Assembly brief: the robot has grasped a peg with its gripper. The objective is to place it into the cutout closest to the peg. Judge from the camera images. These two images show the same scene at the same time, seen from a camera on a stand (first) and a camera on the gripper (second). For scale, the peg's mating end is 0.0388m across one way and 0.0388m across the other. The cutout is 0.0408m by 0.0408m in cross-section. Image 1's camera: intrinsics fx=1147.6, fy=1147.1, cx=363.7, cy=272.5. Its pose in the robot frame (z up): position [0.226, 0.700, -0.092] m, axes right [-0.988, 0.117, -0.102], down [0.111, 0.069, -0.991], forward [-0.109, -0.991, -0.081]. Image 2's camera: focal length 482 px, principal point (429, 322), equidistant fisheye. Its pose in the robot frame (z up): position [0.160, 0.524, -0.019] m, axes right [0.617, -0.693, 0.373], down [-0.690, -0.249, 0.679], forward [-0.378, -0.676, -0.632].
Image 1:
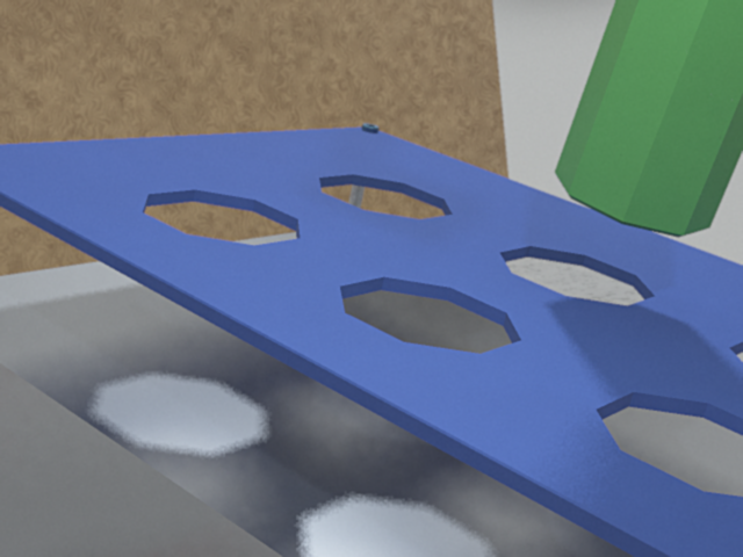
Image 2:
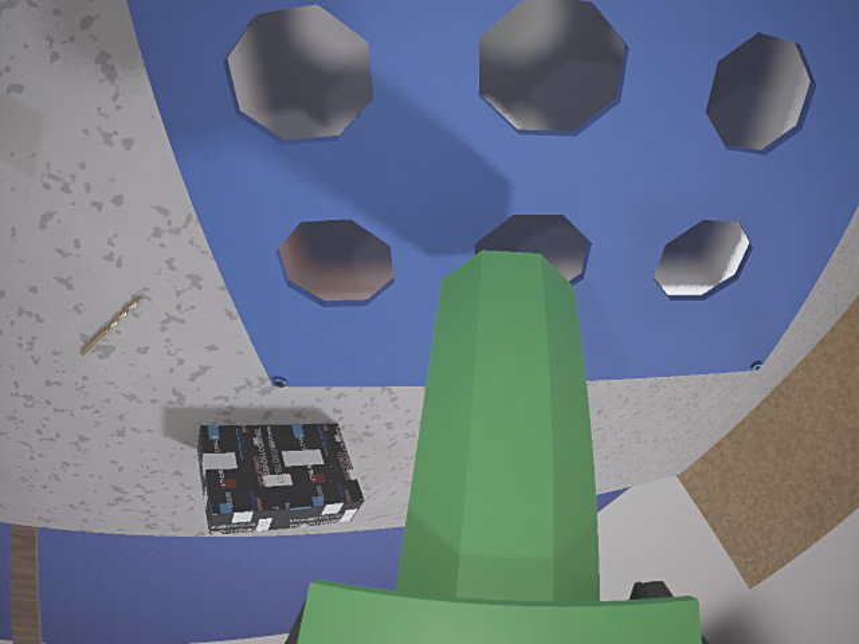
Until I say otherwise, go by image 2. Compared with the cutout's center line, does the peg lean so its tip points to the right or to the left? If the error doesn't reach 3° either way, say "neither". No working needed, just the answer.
right

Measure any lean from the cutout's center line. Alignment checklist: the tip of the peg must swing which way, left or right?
left

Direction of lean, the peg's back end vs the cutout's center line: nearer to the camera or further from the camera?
nearer

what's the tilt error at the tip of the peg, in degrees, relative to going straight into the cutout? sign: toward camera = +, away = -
-3°

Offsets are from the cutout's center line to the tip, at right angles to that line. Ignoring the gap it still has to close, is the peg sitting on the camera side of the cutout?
Yes

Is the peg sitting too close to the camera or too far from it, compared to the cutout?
Too close

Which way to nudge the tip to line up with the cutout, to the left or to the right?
right

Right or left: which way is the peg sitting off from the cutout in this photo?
left

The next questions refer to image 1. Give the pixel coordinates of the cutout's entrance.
(576, 274)

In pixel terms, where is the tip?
(629, 203)

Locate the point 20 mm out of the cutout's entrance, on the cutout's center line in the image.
(594, 205)

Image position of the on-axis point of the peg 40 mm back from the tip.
(687, 56)

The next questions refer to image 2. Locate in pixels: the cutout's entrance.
(532, 262)

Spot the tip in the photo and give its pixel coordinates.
(506, 300)

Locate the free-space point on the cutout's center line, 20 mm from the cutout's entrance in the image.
(541, 302)

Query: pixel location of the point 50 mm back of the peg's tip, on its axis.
(503, 447)

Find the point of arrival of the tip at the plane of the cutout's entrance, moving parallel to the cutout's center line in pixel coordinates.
(498, 246)

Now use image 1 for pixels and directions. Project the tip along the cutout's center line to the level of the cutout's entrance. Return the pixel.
(603, 294)

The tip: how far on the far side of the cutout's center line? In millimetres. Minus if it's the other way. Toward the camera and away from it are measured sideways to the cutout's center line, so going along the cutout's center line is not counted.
-11.6

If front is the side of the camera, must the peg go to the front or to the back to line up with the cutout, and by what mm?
To the back, 11.6 mm.
